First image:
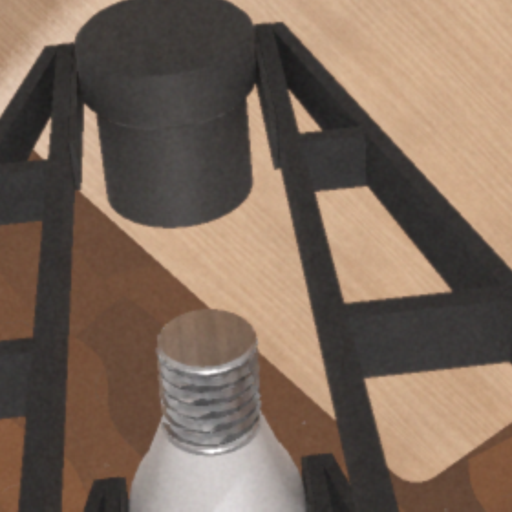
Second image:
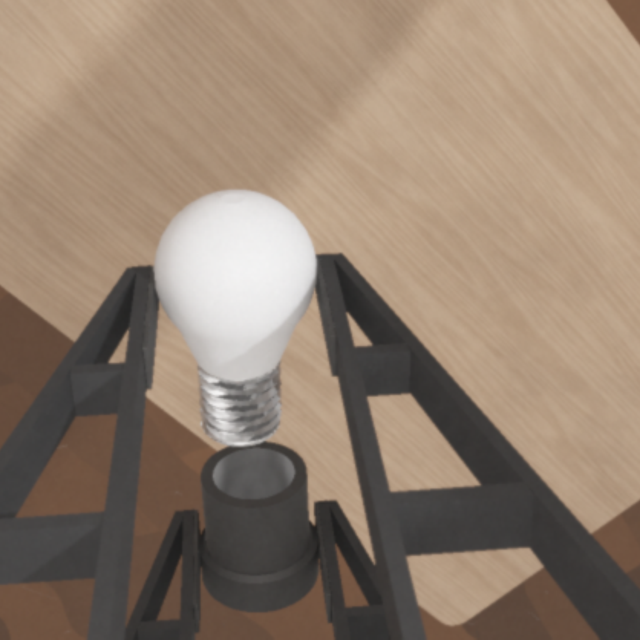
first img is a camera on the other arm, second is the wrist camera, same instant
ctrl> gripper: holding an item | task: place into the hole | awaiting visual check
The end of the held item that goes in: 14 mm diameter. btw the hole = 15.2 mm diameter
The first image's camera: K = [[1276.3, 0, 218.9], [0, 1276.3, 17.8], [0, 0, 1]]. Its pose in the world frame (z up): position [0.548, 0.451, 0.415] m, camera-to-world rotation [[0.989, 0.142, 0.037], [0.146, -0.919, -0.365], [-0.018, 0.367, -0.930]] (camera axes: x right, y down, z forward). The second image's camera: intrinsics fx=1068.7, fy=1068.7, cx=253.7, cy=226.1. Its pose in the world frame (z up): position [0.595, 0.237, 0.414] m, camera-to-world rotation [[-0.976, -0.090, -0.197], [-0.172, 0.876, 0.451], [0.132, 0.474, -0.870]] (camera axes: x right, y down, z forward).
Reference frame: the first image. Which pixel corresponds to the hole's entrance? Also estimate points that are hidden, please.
x=179, y=185
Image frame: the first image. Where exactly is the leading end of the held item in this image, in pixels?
x=206, y=337
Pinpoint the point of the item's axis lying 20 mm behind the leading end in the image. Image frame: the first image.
x=214, y=454
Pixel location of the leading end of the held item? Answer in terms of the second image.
x=241, y=422
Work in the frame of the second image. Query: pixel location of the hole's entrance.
x=253, y=472
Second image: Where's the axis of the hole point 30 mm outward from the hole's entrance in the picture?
x=244, y=332
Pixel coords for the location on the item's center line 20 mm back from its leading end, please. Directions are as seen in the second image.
x=237, y=323
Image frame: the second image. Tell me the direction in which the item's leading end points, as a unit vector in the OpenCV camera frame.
[0.02, 0.89, 0.46]
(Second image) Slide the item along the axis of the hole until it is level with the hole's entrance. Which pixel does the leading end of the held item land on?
x=247, y=507
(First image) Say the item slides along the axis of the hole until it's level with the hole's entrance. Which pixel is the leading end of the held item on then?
x=195, y=225
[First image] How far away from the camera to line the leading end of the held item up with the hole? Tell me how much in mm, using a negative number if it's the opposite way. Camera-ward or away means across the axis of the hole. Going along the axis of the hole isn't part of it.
9.7
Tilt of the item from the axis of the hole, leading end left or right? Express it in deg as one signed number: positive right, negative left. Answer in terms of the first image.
1.7
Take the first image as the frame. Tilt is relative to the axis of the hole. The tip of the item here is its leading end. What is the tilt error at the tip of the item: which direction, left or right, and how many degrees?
Right, 1.7°
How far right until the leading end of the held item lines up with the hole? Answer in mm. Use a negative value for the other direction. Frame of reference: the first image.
-1.5
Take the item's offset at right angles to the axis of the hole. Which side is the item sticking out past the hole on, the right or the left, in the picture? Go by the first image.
right
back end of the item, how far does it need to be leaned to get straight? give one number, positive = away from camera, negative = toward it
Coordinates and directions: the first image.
+3.1°
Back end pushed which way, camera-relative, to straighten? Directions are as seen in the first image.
Away from the camera.
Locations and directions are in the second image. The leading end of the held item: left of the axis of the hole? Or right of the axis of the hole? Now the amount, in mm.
1.6 mm left
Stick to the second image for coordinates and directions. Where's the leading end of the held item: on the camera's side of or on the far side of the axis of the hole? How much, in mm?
9.7 mm to the camera's side
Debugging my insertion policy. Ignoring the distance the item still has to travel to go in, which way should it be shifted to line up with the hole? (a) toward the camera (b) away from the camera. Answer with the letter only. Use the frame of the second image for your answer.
b
